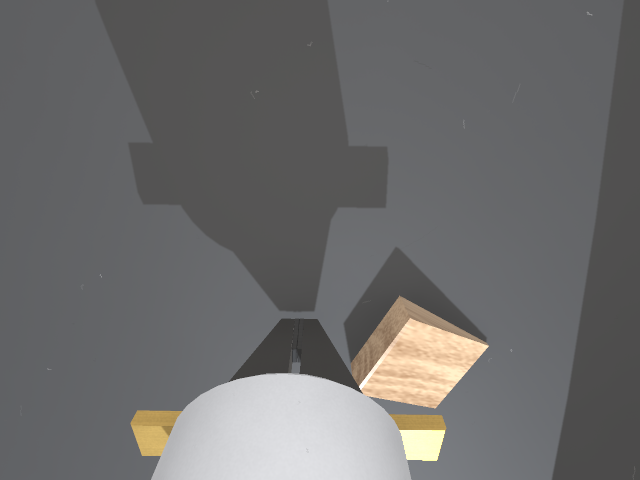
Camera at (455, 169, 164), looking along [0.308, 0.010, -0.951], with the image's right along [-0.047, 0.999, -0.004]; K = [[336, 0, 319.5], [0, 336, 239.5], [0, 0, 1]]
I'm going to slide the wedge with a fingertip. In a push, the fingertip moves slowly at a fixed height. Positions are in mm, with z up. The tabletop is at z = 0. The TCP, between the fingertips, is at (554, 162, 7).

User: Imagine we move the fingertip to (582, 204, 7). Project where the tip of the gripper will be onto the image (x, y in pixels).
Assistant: (372, 371)

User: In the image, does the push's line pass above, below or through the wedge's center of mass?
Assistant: Below it

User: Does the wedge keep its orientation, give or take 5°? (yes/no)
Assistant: no

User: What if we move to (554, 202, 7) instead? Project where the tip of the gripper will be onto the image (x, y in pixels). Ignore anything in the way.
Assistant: (374, 328)
